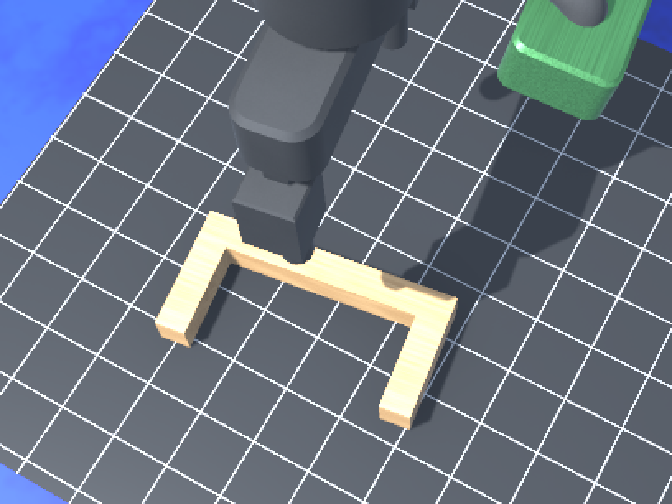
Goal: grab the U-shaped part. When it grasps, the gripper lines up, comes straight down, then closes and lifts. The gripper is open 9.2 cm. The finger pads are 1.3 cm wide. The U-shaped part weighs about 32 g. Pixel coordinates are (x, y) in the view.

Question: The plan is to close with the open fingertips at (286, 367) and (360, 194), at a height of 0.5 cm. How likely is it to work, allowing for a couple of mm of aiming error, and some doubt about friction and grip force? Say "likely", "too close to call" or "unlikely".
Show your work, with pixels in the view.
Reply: Way in: clear.
The fingers overlap it by 1.2 cm from their tips.
Width at the pads: 1.3 cm
Once gripped, the pads press on it head-on.
Weight: about 32 g
Center of mass: (316, 298), 1.2 cm horizontally from the middle of where it's gripped
The pads can hold that.
Answer: likely
